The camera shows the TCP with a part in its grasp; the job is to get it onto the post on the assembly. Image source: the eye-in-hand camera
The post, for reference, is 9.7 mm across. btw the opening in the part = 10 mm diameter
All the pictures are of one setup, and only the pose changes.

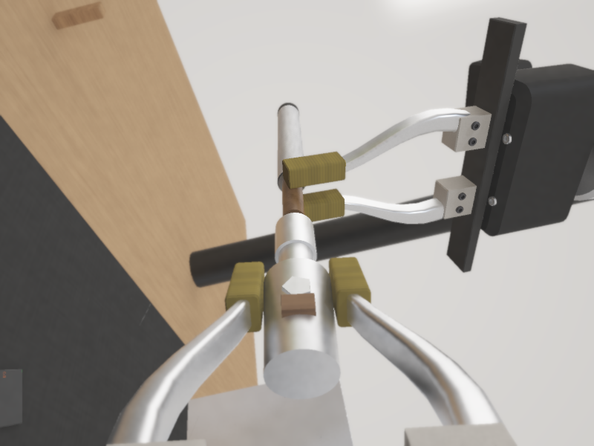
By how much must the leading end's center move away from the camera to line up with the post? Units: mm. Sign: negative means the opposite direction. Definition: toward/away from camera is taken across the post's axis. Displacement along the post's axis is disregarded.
0

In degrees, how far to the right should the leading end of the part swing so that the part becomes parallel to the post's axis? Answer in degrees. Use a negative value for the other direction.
0

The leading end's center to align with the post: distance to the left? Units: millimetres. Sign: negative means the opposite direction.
0

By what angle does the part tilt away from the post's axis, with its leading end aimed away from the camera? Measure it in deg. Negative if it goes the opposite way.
0

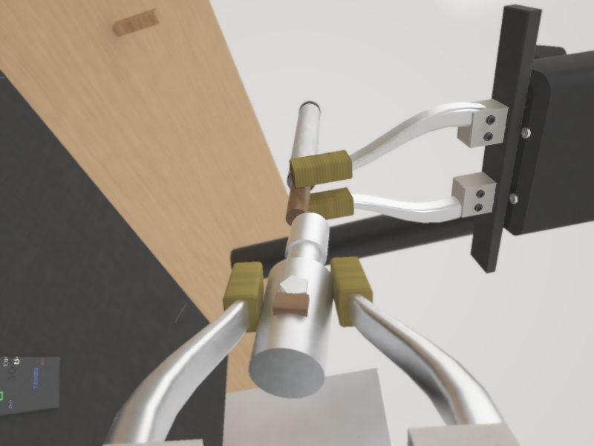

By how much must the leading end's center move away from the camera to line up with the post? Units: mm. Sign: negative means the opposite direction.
+1

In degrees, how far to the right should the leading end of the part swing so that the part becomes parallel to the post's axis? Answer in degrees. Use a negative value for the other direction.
-3

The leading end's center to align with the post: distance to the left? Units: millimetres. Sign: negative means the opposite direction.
+6

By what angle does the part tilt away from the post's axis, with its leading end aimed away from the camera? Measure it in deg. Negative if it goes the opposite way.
0

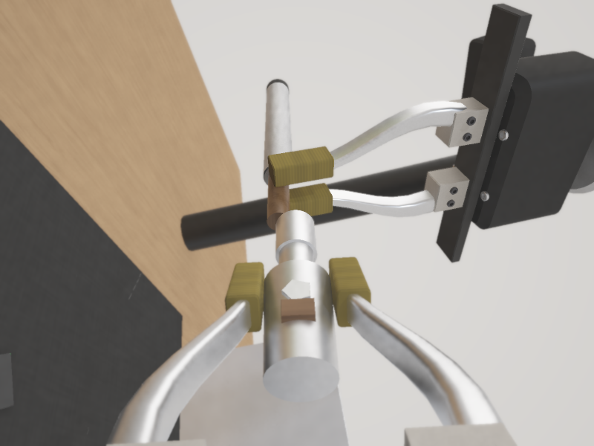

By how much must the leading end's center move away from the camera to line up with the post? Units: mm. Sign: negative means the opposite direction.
-1

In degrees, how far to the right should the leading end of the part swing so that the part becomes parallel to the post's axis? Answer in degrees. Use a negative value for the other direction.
-1

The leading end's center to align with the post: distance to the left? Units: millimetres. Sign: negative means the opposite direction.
+7

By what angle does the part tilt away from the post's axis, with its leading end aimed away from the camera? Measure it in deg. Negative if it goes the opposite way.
+4

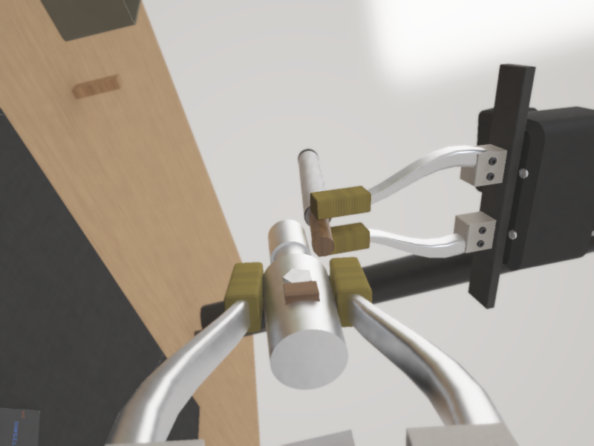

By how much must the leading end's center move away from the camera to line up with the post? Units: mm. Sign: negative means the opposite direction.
+10

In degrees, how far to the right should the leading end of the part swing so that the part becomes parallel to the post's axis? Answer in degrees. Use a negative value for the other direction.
+4

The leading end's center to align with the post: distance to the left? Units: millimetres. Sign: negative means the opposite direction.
-15

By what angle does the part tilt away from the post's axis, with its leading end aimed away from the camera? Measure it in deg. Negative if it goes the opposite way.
-1

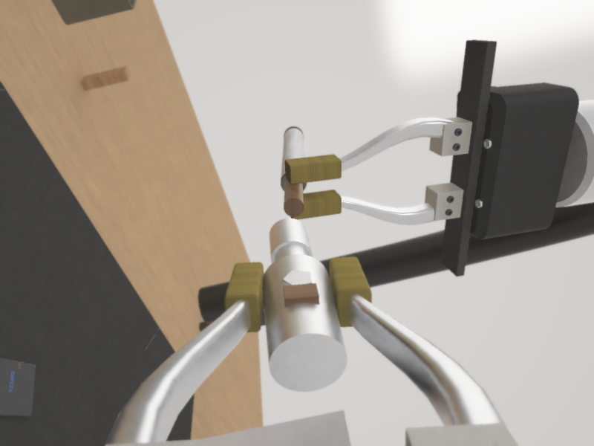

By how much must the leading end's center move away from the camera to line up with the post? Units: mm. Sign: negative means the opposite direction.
0

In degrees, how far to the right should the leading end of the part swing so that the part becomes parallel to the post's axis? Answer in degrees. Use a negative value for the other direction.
+5

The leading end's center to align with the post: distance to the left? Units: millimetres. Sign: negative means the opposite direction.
-2

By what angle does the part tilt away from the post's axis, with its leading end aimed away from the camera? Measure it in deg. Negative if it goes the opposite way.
-2
